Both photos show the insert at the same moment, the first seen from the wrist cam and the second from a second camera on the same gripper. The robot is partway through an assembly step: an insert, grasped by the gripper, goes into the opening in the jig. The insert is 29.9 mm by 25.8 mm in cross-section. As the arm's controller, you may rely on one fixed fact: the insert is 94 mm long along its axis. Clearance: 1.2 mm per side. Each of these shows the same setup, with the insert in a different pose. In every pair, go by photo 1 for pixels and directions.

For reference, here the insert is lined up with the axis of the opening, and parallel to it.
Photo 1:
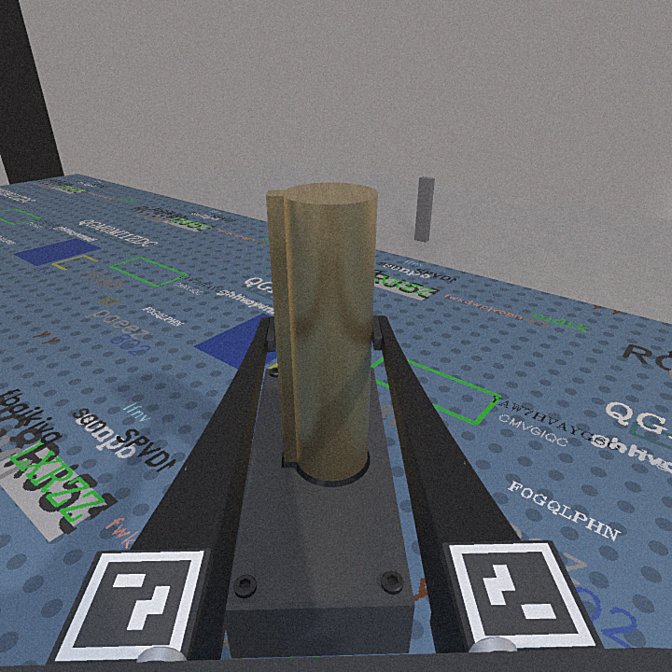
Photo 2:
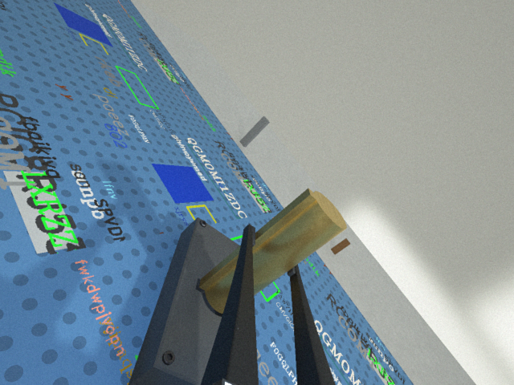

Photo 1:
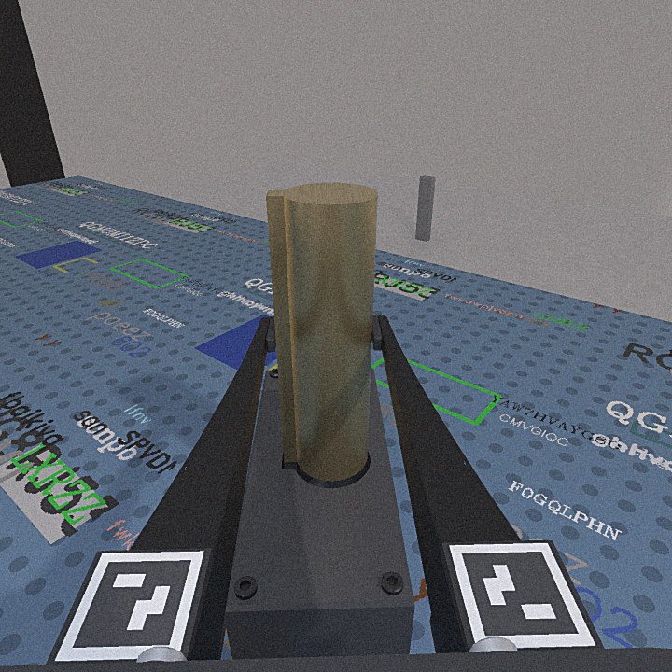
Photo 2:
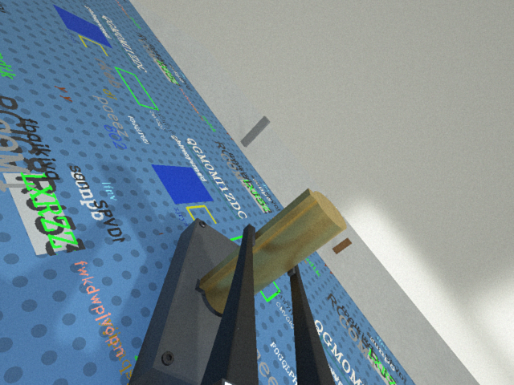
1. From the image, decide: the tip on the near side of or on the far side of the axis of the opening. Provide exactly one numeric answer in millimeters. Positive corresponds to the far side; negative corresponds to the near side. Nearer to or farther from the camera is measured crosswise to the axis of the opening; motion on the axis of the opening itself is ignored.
0
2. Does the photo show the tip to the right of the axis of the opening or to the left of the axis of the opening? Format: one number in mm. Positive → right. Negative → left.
0
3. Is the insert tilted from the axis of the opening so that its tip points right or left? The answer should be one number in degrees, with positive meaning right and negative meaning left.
0
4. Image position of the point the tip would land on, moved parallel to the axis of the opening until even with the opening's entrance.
(331, 459)
